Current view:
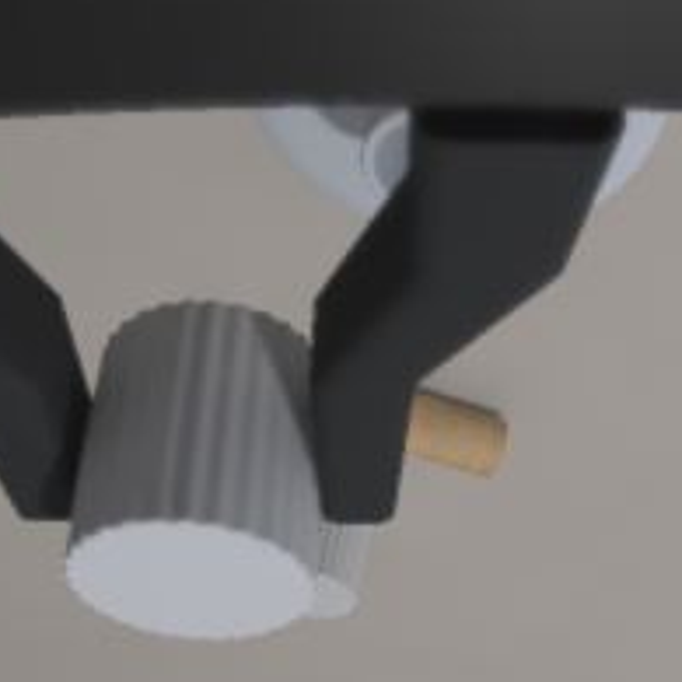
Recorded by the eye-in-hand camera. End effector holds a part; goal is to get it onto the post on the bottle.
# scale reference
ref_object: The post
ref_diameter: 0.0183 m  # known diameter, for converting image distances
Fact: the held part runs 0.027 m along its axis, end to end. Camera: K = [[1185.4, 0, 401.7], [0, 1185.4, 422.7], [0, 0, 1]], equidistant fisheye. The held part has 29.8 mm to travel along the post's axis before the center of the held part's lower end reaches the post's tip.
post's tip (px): (434, 167)
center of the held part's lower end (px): (213, 374)
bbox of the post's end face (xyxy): [360, 108, 508, 223]
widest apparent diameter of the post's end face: 150 px
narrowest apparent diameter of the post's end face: 113 px
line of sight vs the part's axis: 53°
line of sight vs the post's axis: 40°
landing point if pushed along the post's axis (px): (270, 200)

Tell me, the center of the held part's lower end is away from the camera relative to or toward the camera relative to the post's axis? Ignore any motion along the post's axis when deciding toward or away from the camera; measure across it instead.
away
